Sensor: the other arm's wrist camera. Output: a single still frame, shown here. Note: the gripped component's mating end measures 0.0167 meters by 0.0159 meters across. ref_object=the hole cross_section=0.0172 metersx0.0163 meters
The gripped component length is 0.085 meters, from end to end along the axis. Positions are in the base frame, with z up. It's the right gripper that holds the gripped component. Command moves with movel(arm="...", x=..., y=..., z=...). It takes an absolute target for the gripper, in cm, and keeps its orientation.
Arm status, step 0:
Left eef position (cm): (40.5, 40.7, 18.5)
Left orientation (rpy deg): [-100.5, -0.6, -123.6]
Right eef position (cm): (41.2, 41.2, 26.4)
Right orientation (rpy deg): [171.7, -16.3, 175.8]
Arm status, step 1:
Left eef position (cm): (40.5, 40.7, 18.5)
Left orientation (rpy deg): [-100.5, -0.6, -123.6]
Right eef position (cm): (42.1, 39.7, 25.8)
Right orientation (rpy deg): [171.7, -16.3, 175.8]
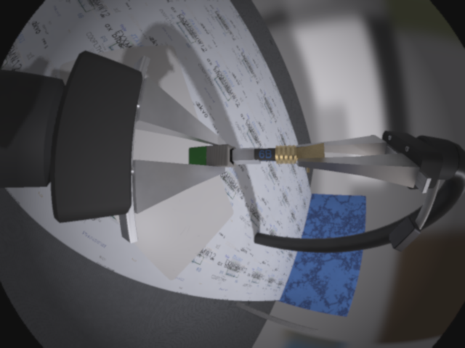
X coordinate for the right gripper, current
42.1
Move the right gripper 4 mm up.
movel(arm="right", x=42.1, y=39.7, z=26.2)
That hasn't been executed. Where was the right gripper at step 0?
(41.2, 41.2, 26.4)
